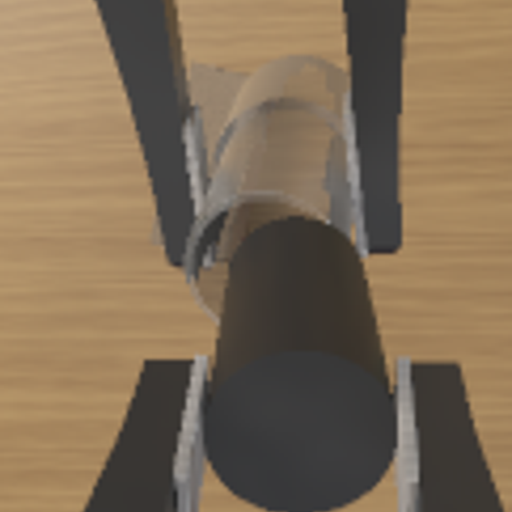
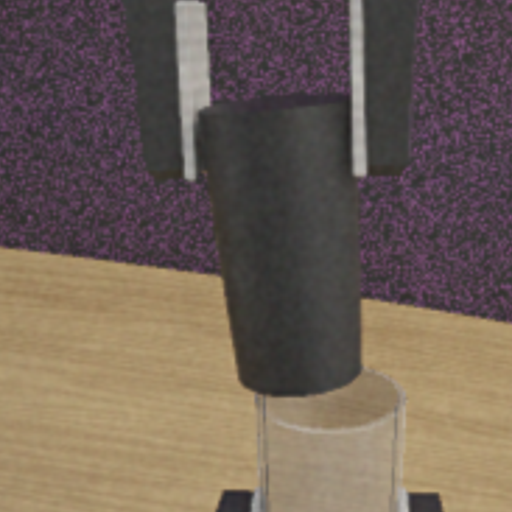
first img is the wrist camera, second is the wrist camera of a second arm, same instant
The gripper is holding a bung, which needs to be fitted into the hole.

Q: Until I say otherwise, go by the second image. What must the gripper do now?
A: Tilt the bung's rear end 4° to the right and 3° nearer to the camera, pivoting on its tip. Move the bung 4.8 mm to the right and 0.6 mm nearer to the camera. Then guide it straight in.

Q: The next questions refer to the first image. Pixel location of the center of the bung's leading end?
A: (296,279)

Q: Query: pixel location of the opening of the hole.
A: (265,269)

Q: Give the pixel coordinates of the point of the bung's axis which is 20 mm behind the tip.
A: (298,346)

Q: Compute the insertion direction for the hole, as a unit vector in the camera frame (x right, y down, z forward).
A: [0.07, -0.37, 0.93]

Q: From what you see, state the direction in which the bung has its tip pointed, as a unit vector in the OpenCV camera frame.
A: [-0.01, -0.40, 0.92]

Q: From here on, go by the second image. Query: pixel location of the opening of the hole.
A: (330,394)

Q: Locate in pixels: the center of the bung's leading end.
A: (300,370)

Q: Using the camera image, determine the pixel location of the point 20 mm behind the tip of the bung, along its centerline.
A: (288,246)

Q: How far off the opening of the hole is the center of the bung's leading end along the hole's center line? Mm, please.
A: 3.8 mm

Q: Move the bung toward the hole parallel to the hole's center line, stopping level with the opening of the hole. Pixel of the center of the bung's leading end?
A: (300,392)

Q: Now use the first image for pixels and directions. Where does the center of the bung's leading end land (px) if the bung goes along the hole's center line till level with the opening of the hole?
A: (298,269)
